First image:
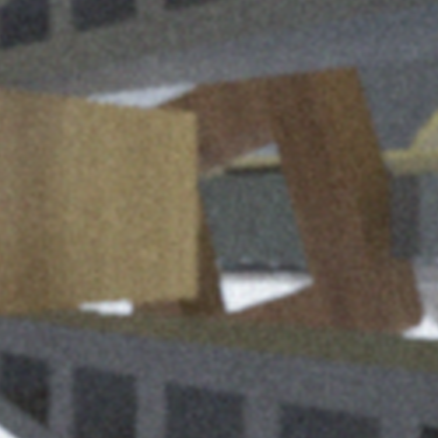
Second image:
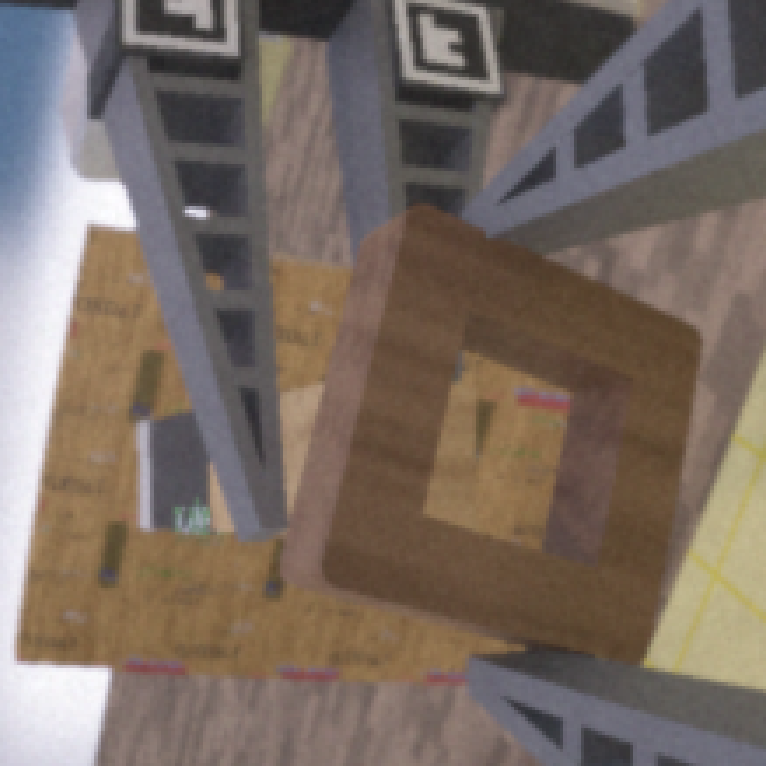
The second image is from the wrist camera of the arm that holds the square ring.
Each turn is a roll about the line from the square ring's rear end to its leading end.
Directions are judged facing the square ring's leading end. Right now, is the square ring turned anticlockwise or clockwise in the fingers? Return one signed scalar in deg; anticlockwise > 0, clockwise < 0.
17

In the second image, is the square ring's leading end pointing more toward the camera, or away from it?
away

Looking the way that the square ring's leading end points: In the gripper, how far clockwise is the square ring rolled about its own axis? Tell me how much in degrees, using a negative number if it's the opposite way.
17
